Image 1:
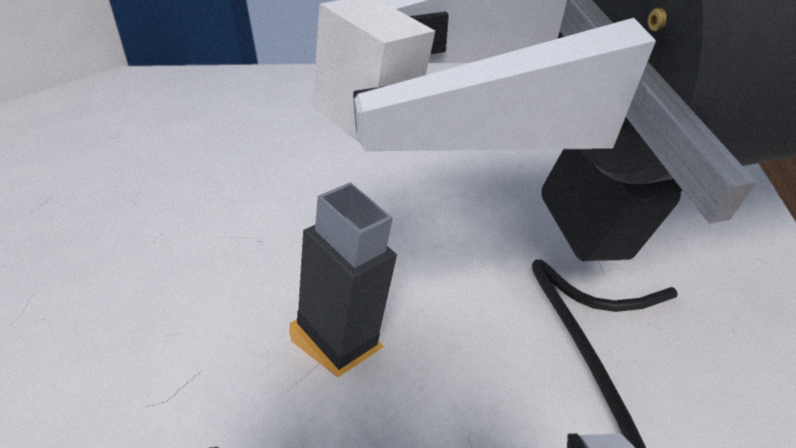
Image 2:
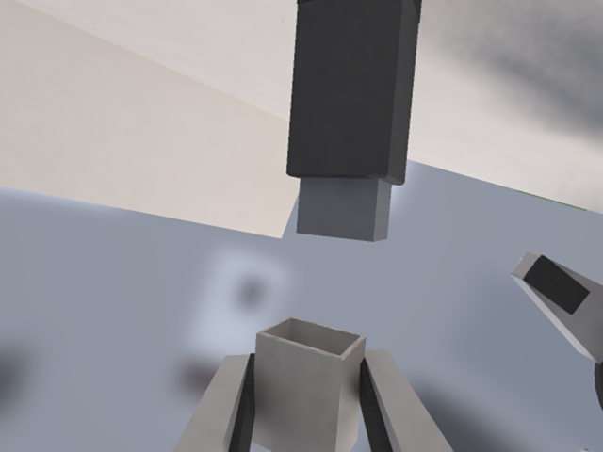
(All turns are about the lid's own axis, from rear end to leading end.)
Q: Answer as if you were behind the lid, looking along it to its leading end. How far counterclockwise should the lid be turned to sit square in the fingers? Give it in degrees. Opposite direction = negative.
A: -29
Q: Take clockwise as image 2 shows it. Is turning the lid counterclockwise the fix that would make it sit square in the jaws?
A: Yes
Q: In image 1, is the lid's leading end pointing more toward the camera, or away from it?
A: Away
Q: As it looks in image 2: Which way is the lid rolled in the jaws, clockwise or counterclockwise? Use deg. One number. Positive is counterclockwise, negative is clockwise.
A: -29
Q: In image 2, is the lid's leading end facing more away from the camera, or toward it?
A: Toward
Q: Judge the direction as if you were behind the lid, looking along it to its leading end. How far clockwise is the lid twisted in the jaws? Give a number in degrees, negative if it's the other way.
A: -29
